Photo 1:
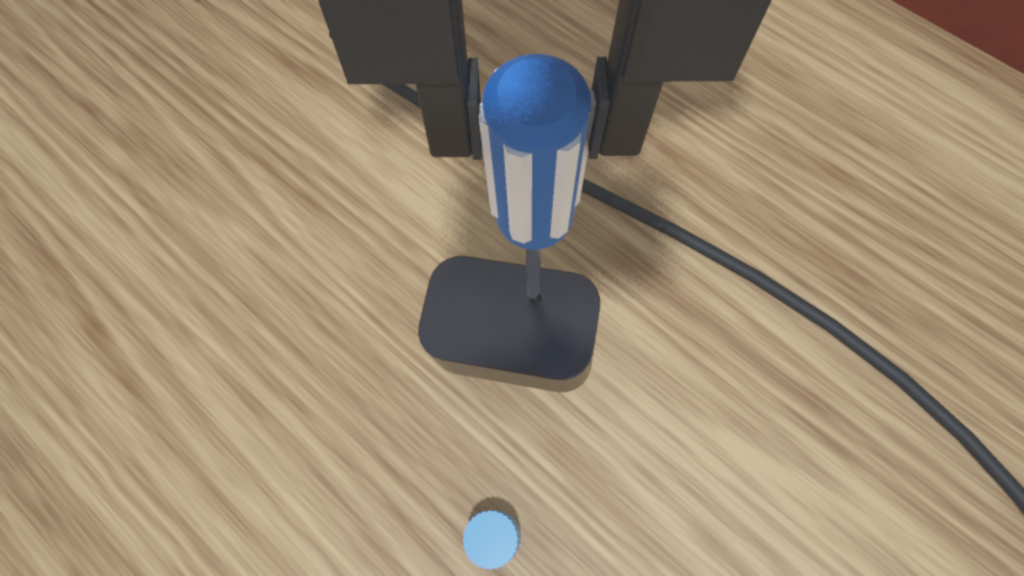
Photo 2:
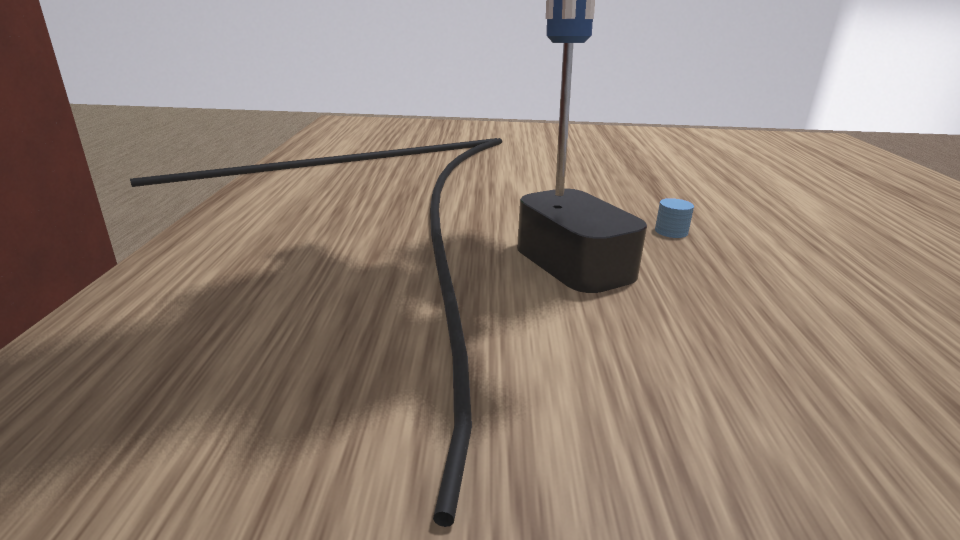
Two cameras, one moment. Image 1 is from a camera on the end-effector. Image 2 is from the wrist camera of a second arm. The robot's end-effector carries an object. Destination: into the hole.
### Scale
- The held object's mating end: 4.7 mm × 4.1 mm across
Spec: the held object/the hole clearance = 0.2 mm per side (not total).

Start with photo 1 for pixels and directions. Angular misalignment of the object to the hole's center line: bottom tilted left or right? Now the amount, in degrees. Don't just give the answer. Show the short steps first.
Bottom at (532, 293)
50 mm back along its center line: (533, 246)
If it were straight, that would be at (523, 245)
The difference has a component of 9.8 px right
At about 3.31 px/mm, that's 9.8 / 3.31 = 3.0 mm
Its upper end leans asin(3.0 / 50) = 3° that way, so its bottom points left
Answer: Left, 3°
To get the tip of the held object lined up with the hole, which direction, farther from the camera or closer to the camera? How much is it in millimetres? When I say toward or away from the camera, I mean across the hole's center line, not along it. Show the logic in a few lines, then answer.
Photo 1: bottom at (532, 293), hole at (535, 298)
Photo 2: bottom at (559, 195), hole at (557, 206)
Let g be the gap along the axis, d the offset away from photo 1's camera, and s the offset to the right in photo 1
s ≈ -0.7 mm
In photo 1 it looks 2.1 mm out along the axis: 0.29 g + 0.96 d = 2.1
In photo 2 it looks 6.0 mm out along the axis: 0.94 g - 0.29 d + 0.18 s = 6.0
Solving: g = 6.6 mm, d = 0.2 mm
Answer: Closer, 0.2 mm
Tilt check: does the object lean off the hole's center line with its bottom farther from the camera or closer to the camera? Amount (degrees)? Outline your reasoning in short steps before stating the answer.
If it were straight, the object would be seen about 17° from end-on
It's seen about 16° from end-on
Its upper end leans 17 - 16 = 1° closer to the camera, so its bottom points farther from the camera
Answer: Farther, 1°
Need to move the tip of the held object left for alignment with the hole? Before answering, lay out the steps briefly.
Bottom at (532, 293), hole at (535, 298)
Gap along the axis ≈ 6.6 mm
Pushed straight in, it lands at (533, 298)
Its miss has a component of 1.7 px left
Scale that way ≈ 2.63 px/mm
Offset = 1.7 / 2.63 = 0.6 mm
Answer: No
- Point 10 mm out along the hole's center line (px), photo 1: (534, 290)
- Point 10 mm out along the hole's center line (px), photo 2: (559, 188)
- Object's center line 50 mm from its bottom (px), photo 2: (565, 94)
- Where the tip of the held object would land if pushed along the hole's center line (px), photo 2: (558, 207)
